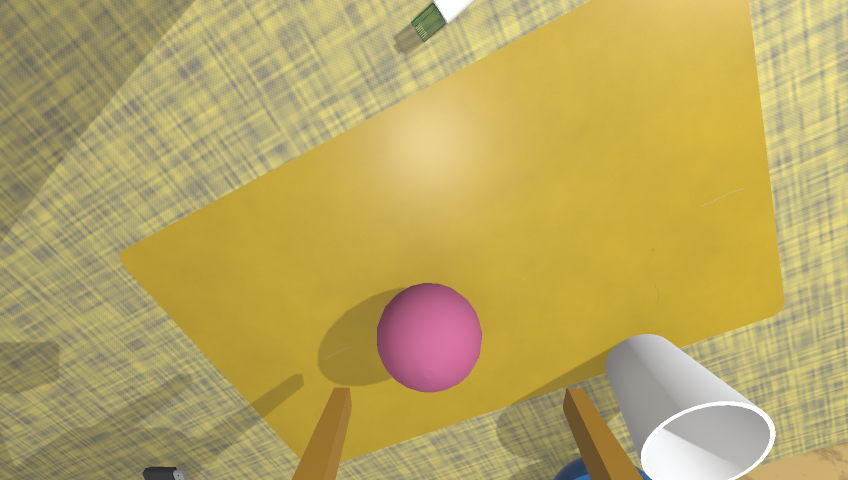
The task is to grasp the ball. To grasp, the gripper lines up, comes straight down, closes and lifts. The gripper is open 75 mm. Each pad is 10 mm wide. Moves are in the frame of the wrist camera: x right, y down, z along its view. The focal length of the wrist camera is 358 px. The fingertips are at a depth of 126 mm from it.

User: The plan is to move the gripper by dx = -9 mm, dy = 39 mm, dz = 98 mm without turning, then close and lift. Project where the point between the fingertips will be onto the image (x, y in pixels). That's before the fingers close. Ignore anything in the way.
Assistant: (429, 390)

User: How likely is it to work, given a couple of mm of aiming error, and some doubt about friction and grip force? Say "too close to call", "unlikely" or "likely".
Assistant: unlikely
